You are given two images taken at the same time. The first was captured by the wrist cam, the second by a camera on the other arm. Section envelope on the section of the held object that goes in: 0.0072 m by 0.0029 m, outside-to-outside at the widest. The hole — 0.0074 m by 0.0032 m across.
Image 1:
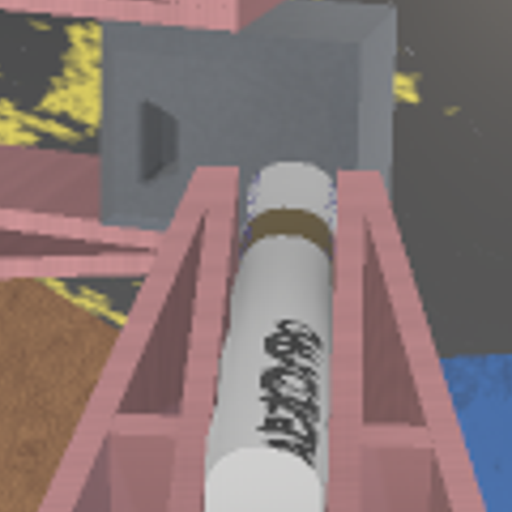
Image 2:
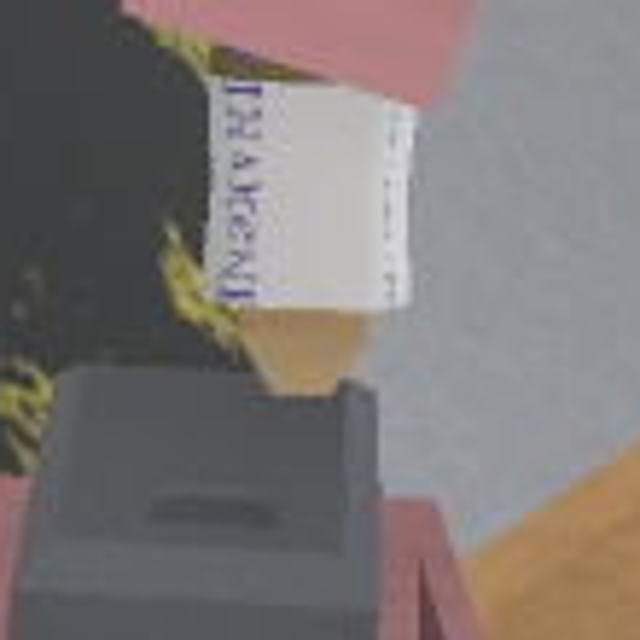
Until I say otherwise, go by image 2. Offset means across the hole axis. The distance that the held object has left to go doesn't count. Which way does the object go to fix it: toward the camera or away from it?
Toward the camera, 12.2 mm.
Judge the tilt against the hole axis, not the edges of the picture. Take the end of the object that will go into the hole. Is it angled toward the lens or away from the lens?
Toward the lens
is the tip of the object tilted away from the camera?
no
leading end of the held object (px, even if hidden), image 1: [293, 207]
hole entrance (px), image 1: [158, 143]
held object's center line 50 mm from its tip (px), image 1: [269, 456]
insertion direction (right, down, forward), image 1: [0.31, -0.29, 0.90]
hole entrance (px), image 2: [212, 506]
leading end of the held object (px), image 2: [300, 393]
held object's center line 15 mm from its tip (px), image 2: [311, 122]
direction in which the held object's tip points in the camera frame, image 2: [-0.02, 0.96, 0.28]
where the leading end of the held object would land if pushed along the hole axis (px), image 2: [300, 399]
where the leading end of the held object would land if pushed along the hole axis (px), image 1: [294, 205]
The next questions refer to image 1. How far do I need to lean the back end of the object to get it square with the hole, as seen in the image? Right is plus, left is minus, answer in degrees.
-13°
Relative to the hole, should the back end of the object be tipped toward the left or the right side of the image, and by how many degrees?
Toward the left side, 13 degrees
